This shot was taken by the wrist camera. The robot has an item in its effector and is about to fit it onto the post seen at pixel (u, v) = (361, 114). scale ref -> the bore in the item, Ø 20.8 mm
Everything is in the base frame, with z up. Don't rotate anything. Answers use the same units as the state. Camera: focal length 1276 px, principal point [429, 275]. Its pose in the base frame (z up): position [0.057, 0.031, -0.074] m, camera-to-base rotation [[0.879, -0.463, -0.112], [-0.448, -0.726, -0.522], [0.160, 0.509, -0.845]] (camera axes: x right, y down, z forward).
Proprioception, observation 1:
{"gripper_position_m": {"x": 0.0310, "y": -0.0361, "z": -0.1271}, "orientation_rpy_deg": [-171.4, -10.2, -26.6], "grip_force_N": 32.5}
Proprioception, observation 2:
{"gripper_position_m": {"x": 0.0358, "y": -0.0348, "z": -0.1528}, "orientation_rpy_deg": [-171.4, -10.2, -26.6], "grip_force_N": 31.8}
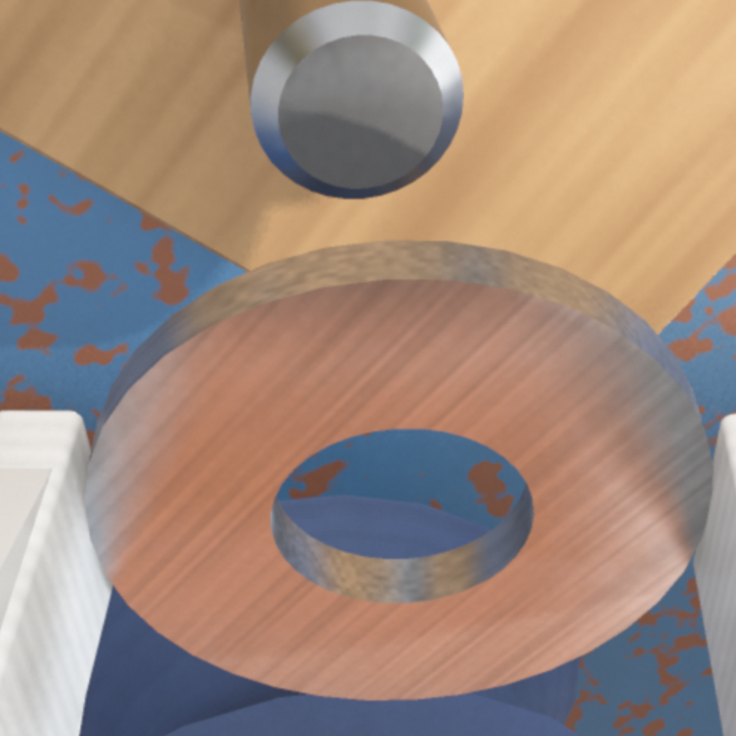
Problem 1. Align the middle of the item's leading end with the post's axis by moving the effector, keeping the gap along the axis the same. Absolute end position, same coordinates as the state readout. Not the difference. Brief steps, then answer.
Now at {"x": 0.0358, "y": -0.0348, "z": -0.1528}
Move by {"x": 0.0114, "y": 0.0250, "z": 0.0000}
x: 0.0358 + 0.0114 = 0.0472
y: -0.0348 + 0.0250 = -0.0098
z: -0.1528 + 0.0000 = -0.1528
=> {"x": 0.0472, "y": -0.0098, "z": -0.1528}
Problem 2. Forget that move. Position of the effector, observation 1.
{"x": 0.0310, "y": -0.0361, "z": -0.1271}
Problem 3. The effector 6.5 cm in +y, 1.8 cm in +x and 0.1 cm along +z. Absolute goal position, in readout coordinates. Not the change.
{"x": 0.0538, "y": 0.0302, "z": -0.1518}
